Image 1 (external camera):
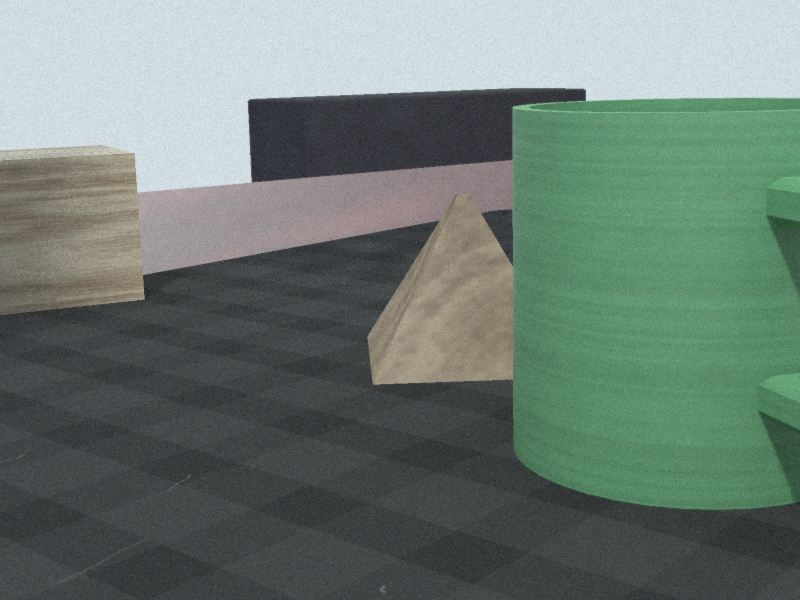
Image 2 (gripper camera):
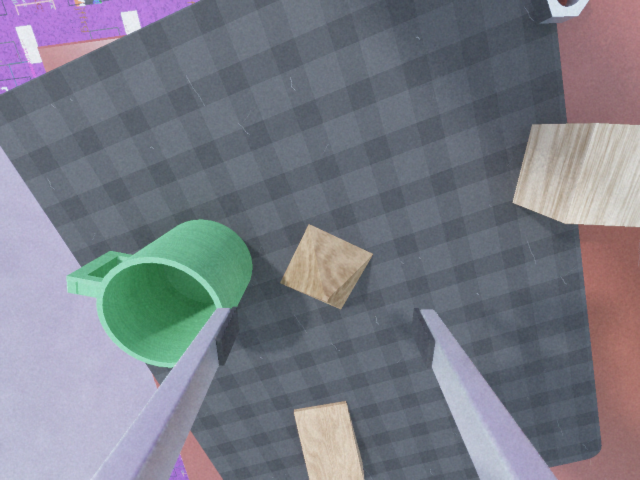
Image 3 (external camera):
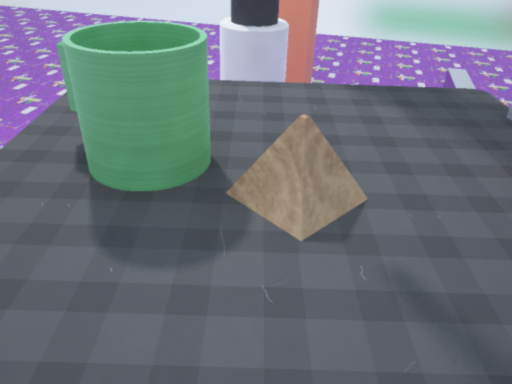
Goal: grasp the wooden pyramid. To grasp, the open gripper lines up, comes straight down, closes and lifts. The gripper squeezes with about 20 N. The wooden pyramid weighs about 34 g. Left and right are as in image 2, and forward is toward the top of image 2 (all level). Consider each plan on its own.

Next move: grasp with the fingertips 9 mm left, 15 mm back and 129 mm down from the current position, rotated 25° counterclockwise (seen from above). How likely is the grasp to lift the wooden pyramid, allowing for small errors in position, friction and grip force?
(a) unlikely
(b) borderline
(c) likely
a

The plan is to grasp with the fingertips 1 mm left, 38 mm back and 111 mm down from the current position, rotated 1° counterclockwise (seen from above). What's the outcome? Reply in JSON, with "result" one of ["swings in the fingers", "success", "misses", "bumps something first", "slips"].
{"result": "slips"}

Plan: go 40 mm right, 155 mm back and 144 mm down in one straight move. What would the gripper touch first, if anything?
The table
